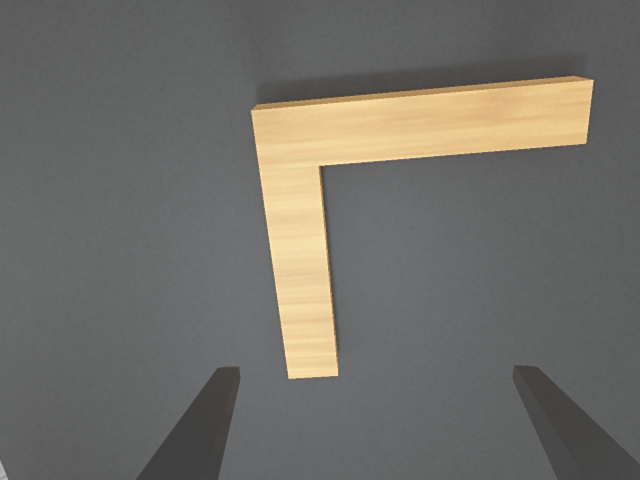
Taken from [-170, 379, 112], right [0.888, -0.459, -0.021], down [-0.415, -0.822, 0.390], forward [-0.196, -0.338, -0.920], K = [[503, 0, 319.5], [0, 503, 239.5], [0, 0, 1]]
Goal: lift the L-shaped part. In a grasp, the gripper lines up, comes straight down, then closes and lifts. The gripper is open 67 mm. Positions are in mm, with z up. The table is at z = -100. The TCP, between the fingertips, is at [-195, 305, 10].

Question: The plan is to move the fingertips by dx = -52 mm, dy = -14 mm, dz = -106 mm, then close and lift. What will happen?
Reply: It's held firmly, and lifts cleanly.

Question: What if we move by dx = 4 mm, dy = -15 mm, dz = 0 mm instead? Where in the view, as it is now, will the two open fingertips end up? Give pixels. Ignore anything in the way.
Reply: [284, 408] and [549, 408]

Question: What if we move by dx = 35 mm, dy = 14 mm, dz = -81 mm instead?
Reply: [337, 173] and [518, 170]

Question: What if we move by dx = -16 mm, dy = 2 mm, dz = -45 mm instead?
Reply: [218, 300] and [419, 298]

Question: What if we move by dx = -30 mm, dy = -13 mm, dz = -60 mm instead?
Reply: [216, 326] and [393, 325]

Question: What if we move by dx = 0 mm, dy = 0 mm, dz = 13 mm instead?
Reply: [230, 408] and [532, 408]

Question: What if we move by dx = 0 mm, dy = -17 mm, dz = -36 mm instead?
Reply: [285, 340] and [493, 339]

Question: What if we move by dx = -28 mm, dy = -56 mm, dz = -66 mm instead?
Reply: [277, 394] and [440, 394]

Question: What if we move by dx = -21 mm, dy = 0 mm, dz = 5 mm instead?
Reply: [162, 415] and [434, 415]
